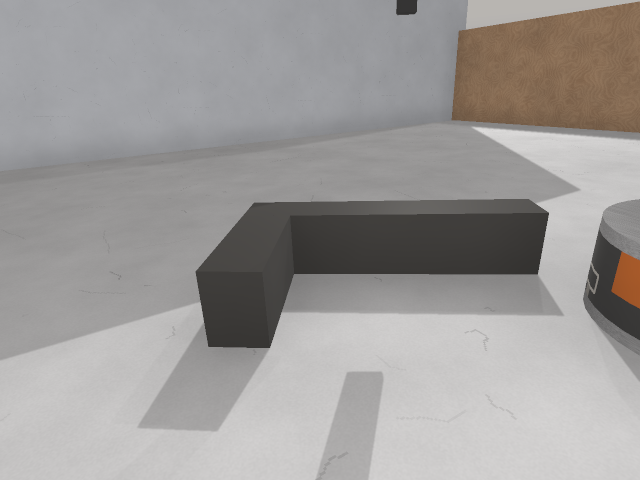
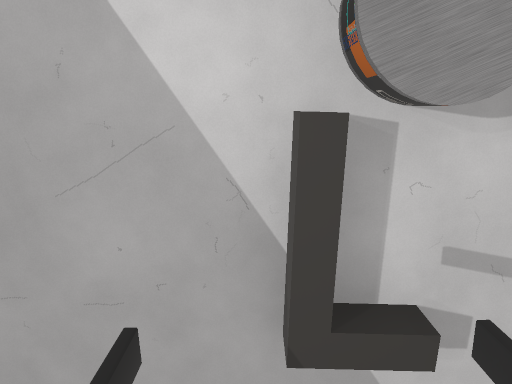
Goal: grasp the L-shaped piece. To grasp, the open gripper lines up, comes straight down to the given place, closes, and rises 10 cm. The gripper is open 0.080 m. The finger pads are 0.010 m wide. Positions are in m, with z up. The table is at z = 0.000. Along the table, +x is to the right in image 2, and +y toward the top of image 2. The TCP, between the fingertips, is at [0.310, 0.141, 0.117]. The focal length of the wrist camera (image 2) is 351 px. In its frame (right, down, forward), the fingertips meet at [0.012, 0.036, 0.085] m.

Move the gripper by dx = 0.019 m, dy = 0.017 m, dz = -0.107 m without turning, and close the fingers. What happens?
It's held firmly, and lifts cleanly.
